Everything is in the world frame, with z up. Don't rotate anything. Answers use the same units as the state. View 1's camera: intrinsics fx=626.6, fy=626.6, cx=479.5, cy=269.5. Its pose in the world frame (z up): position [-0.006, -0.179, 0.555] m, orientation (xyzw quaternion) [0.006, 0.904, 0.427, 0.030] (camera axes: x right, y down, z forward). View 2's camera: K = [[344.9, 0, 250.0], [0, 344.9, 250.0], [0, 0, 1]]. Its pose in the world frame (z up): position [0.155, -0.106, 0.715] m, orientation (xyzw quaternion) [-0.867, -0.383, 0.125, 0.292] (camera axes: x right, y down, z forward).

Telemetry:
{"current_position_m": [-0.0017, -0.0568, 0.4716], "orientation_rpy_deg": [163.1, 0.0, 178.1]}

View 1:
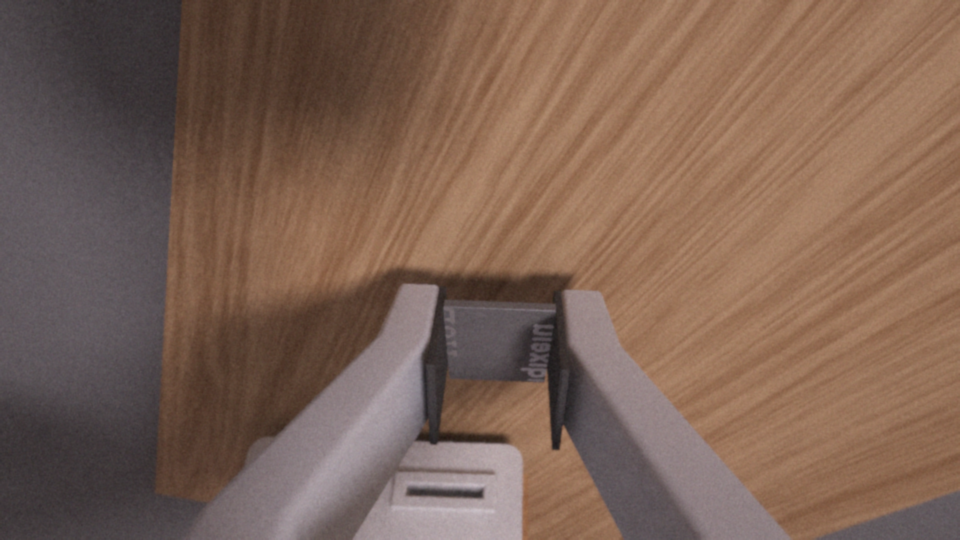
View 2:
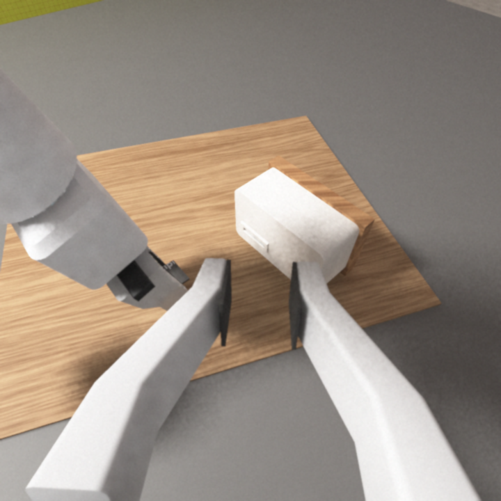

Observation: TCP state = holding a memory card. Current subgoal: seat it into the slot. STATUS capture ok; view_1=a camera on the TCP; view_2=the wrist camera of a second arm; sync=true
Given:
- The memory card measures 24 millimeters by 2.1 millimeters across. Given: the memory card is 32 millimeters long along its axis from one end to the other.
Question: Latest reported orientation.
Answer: [163.1, 0.0, 178.1]
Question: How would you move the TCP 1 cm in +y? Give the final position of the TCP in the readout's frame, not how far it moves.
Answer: [-0.0017, -0.0468, 0.4716]
